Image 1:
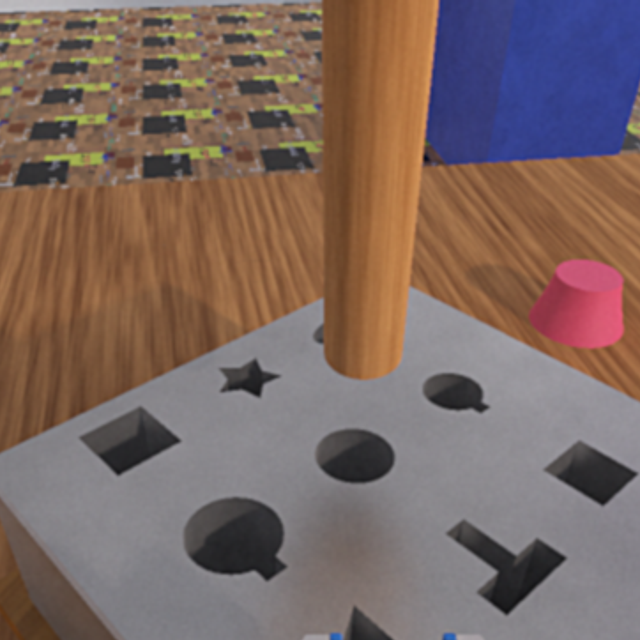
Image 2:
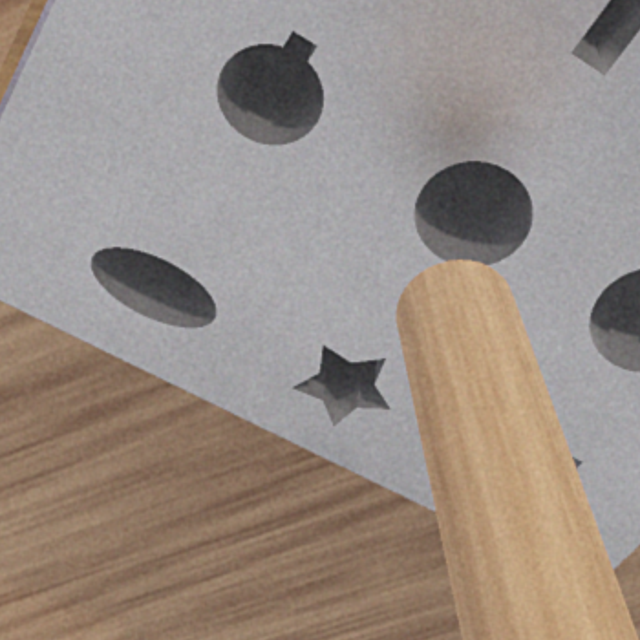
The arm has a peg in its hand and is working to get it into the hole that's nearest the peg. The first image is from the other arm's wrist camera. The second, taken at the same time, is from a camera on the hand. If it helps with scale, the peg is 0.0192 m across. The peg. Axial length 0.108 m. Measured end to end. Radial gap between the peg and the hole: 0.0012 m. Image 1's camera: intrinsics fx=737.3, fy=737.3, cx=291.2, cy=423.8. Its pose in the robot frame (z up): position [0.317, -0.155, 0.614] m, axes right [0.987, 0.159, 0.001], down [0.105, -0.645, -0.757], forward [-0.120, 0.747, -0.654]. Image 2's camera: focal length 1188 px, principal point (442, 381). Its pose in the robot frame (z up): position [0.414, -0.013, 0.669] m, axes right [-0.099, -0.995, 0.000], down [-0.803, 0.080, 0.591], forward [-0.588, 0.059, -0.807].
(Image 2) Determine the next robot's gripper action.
Swing the peg's back end 8° left, pivoting on its tip. Shift the peg 3.9 mm right. Then push it straight in.
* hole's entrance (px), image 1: (354, 455)
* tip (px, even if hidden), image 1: (362, 357)
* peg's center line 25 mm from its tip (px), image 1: (366, 276)
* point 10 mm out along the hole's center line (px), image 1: (357, 427)
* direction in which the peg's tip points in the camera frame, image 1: [0.04, 0.66, 0.75]
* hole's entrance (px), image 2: (473, 215)
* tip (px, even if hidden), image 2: (453, 305)
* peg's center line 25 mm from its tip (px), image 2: (479, 397)
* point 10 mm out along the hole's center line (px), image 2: (474, 243)
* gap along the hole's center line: 29.3 mm
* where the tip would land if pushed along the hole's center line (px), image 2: (452, 218)
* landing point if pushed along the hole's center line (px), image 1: (355, 445)
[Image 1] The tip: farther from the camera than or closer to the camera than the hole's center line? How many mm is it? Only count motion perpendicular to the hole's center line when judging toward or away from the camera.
3.9 mm farther
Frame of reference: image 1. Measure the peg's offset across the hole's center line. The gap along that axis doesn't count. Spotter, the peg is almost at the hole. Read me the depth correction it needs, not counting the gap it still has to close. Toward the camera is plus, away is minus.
+3.9 mm
